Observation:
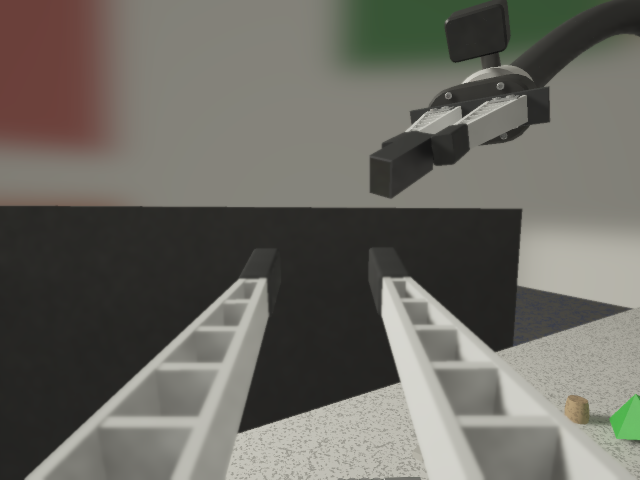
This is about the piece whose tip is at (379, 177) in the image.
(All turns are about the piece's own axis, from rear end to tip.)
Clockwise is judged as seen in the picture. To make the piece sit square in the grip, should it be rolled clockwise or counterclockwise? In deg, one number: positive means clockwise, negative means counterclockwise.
-14
